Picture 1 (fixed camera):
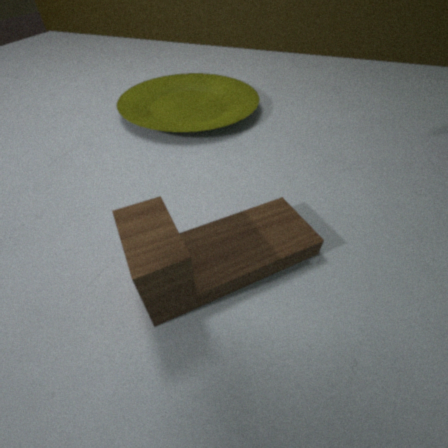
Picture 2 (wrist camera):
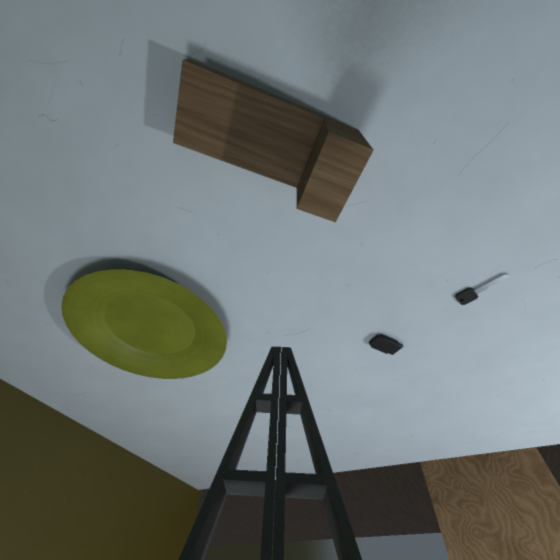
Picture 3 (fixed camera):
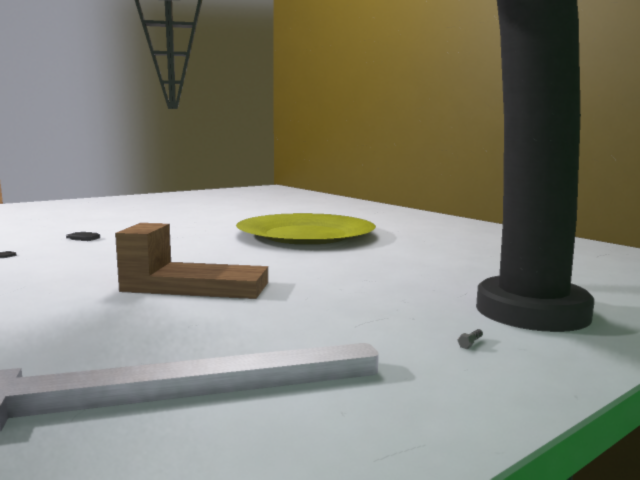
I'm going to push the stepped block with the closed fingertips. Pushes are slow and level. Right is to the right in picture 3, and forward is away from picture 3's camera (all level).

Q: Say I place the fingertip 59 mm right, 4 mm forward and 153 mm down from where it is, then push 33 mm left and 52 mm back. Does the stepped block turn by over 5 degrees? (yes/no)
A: yes
